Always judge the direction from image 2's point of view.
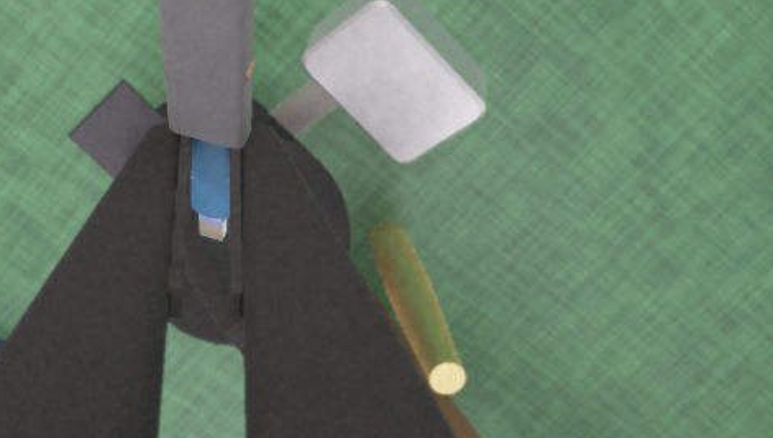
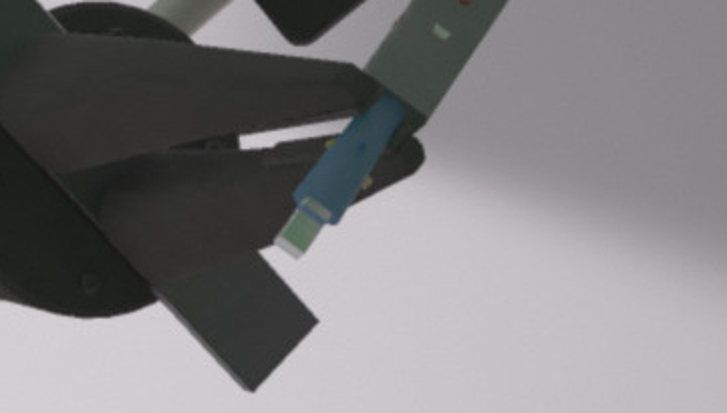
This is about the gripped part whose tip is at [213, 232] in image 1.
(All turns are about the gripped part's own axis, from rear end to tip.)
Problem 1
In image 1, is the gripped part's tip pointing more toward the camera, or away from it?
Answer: Away

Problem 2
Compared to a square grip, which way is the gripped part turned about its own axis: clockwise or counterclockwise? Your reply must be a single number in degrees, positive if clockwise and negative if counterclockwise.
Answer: -19
